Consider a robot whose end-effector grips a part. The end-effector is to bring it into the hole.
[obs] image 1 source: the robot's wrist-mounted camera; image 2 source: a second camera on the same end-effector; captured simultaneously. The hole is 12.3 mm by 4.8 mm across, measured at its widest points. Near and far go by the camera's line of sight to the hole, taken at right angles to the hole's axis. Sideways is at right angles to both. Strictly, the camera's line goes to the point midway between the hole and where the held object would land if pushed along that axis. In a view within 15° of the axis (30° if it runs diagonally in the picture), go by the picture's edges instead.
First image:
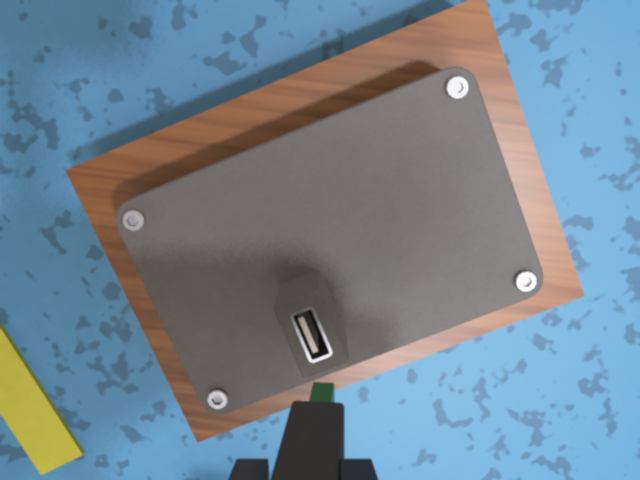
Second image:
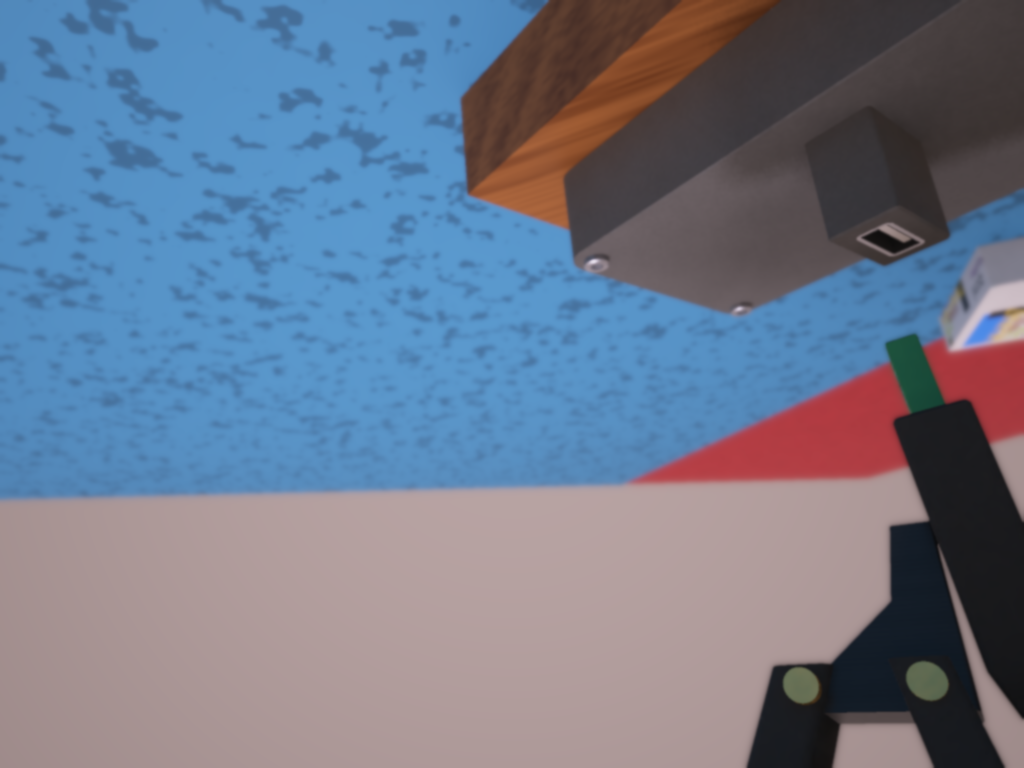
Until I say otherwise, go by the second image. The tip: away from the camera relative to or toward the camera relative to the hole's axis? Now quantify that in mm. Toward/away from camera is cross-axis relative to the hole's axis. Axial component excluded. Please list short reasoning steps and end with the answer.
The second image: tip at (902, 349), hole at (890, 240)
The first image: tip at (323, 407), hole at (311, 334)
Let g be the gap along the axis, d the offset away from the second image's camera, and s the offset to the right in the second image
s ≈ -2.7 mm
In the second image it looks 17.0 mm out along the axis: 0.91 g + 0.41 d = 17.0
In the first image it looks 15.2 mm out along the axis: 0.34 g - 0.94 d + 0.06 s = 15.2
Solving: g = 22.4 mm, d = -8.2 mm
=> 8.2 mm toward
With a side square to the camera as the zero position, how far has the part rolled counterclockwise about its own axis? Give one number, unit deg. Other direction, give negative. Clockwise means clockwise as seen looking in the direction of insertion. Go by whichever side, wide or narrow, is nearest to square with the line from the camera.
-3
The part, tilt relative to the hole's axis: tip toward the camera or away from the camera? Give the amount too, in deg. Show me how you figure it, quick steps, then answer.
If it were straight, the part would be seen about 74° from end-on
It's seen about 71° from end-on
Its rear end leans 74 - 71 = 3° toward the camera, so its tip points away from the camera
=> 3° away
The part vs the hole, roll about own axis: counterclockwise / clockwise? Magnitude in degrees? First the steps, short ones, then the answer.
Across its tip, its midline runs from (887, 354) to (918, 344)
Matched to the hole, that would run from (889, 355) to (917, 343)
So it's rolled about 22° clockwise
=> 22° clockwise
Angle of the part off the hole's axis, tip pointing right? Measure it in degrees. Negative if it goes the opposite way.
-5
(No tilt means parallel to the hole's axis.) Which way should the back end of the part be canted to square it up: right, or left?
It should be canted left.
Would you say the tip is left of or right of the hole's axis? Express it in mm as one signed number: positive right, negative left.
-2.7
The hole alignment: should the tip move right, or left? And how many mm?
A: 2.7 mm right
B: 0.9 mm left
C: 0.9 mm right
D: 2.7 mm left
A
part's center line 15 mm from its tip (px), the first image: (316, 446)
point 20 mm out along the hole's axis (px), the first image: (310, 367)
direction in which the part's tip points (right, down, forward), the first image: [0.09, -0.24, 0.97]
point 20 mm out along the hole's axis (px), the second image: (921, 346)
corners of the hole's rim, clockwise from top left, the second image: (859, 237), (887, 224), (921, 242), (894, 254)
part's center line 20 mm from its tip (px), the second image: (952, 471)
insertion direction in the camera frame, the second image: [-0.08, -0.94, 0.32]
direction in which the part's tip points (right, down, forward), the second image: [-0.14, -0.91, 0.40]
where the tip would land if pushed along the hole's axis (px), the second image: (868, 225)
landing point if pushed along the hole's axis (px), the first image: (323, 366)
